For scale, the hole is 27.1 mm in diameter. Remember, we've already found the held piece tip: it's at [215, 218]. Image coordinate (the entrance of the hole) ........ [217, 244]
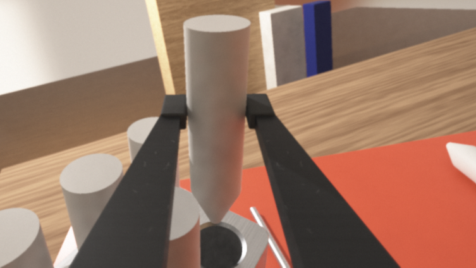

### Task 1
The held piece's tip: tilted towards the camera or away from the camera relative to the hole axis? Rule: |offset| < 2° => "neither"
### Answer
neither
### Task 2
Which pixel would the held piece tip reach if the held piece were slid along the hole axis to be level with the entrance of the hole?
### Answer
[215, 233]
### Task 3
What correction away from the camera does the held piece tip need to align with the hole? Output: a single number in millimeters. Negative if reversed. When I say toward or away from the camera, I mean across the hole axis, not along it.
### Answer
-6.8
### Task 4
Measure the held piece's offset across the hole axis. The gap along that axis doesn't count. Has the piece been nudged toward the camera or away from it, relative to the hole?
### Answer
Away from it
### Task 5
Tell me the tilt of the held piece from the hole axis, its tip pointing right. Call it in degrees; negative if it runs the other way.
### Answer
0
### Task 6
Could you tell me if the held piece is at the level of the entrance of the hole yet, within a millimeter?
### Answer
No
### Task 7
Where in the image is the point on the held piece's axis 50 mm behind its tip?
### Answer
[216, 141]
